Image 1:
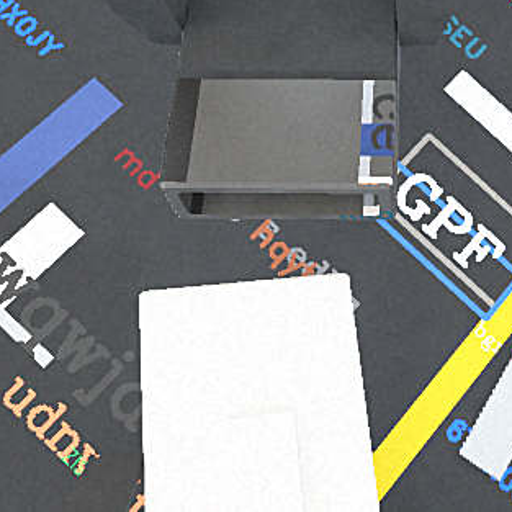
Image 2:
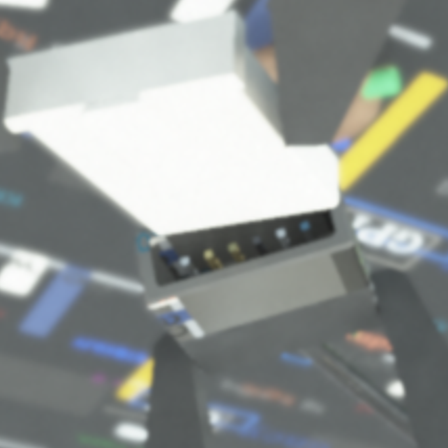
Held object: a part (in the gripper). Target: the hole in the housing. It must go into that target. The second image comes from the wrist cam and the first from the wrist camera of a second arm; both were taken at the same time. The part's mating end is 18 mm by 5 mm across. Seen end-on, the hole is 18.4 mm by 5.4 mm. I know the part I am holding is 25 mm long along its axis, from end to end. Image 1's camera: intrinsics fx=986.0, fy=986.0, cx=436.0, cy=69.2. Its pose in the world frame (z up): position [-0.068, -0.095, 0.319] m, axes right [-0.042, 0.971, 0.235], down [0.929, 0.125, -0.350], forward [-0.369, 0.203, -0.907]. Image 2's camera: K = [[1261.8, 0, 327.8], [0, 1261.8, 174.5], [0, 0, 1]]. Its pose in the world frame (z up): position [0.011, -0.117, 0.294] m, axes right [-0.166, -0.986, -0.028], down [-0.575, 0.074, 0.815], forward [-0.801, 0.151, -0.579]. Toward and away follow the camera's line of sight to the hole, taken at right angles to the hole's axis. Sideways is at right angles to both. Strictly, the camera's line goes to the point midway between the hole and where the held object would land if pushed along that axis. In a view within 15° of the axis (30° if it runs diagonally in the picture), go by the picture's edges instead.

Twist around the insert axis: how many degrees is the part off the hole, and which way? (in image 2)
13°, clockwise
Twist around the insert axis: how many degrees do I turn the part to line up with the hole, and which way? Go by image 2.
13°, counterclockwise
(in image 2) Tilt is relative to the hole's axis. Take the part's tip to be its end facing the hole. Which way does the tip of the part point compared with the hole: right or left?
Right
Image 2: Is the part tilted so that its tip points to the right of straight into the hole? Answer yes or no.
yes
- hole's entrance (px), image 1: [281, 204]
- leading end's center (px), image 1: [245, 289]
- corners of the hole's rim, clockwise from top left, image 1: [176, 192], [377, 193], [380, 215], [188, 214]
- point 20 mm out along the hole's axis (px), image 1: [260, 428]
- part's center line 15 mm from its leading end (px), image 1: [259, 467]
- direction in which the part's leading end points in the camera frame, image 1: [-0.17, -0.86, 0.48]
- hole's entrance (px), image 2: [241, 237]
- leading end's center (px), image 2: [246, 197]
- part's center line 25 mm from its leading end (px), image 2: [116, 67]
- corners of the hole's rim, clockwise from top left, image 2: [147, 239], [324, 187], [337, 235], [156, 288]
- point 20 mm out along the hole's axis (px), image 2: [186, 142]
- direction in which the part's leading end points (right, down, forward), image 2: [0.34, 0.41, 0.85]
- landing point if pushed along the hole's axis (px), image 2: [265, 233]
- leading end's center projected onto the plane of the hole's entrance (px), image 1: [254, 202]
